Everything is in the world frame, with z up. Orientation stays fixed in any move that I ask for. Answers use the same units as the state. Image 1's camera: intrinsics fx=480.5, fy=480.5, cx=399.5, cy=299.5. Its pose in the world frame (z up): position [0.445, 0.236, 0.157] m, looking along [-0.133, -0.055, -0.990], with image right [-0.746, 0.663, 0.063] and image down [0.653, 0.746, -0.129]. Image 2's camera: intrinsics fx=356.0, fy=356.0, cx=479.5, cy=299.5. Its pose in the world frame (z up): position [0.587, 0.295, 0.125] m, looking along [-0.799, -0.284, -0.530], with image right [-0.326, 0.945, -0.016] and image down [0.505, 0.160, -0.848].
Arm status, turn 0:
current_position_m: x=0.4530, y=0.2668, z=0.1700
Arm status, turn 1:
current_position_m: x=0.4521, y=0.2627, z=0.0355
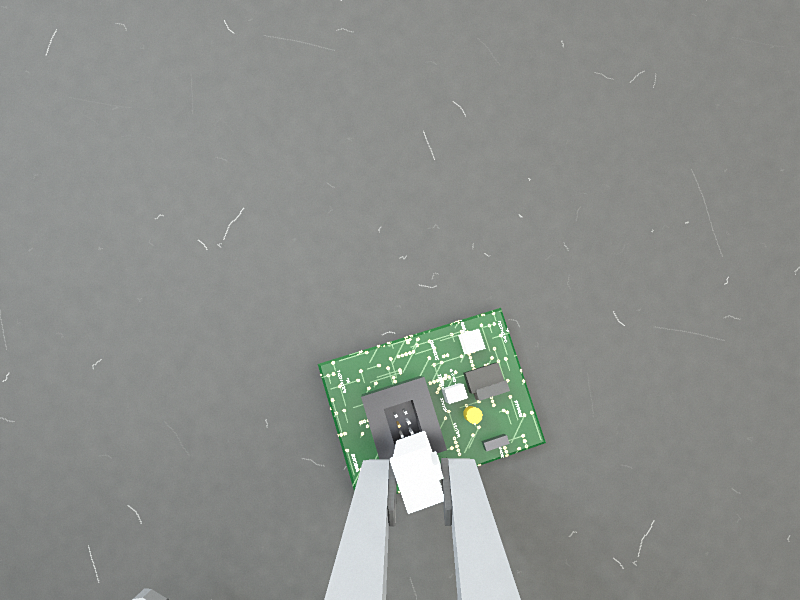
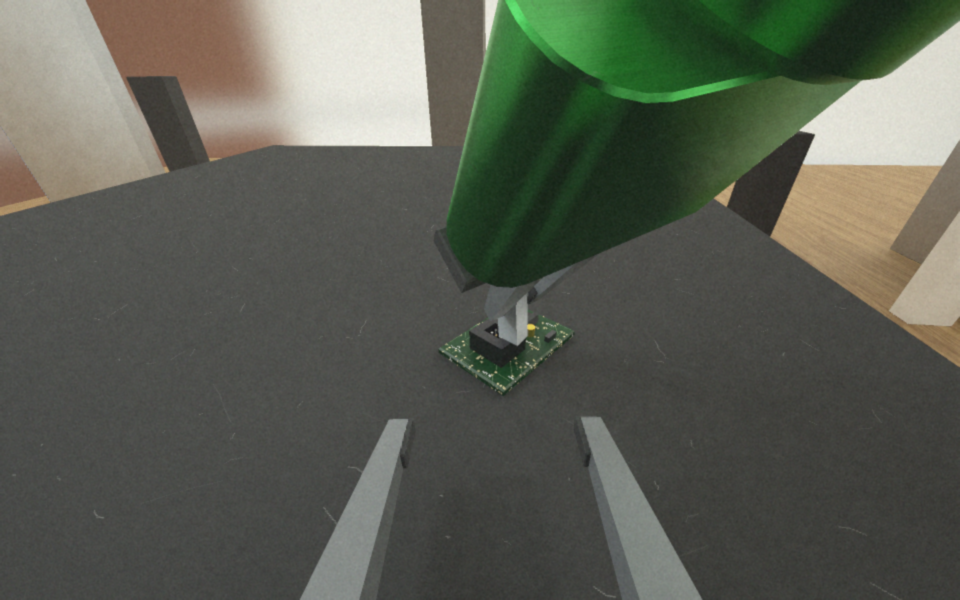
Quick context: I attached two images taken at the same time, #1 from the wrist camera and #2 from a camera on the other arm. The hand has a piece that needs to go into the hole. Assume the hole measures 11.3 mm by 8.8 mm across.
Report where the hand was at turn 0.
x=0.4530, y=0.2668, z=0.1700

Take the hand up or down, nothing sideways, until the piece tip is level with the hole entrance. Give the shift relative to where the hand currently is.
x=0.0000, y=0.0000, z=-0.0006
